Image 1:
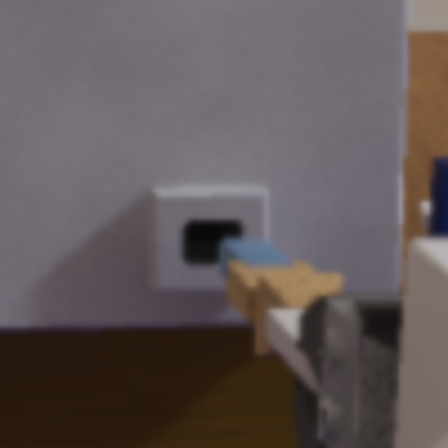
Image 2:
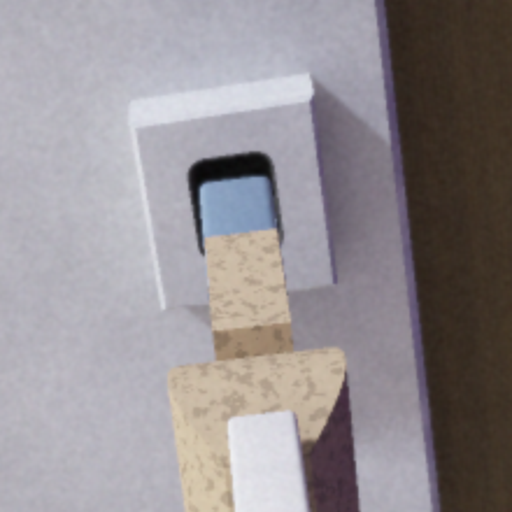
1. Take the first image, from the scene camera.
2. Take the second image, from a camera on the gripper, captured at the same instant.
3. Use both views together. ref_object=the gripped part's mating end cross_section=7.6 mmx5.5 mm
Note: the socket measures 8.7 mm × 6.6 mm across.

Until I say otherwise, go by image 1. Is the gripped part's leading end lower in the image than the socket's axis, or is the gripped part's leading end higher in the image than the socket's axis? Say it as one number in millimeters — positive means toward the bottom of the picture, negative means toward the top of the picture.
+0.2

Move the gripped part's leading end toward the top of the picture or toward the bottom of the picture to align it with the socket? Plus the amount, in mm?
up, 0.2 mm

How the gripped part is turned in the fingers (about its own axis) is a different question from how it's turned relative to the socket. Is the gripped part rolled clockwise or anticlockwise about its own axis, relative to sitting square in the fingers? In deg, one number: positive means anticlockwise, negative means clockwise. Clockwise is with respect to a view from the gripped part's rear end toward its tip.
0.0
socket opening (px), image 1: [212, 242]
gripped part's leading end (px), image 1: [244, 257]
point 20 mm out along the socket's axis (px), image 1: [240, 272]
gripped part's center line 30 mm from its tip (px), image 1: [289, 304]
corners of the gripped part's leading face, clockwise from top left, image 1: [220, 239], [271, 239], [269, 275], [218, 275]
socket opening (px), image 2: [235, 207]
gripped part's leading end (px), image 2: [239, 222]
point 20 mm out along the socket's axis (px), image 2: [248, 313]
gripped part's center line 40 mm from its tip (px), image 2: [269, 479]
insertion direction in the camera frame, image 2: [-0.02, -0.50, 0.87]
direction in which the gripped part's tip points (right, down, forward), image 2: [-0.02, -0.50, 0.87]
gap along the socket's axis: 9.8 mm
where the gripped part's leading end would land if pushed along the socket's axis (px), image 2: [233, 174]
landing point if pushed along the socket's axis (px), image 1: [231, 243]

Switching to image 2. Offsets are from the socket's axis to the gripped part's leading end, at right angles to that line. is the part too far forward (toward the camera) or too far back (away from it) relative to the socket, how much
too far forward, 2.9 mm

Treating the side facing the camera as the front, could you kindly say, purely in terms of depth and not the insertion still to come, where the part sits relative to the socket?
In front of it
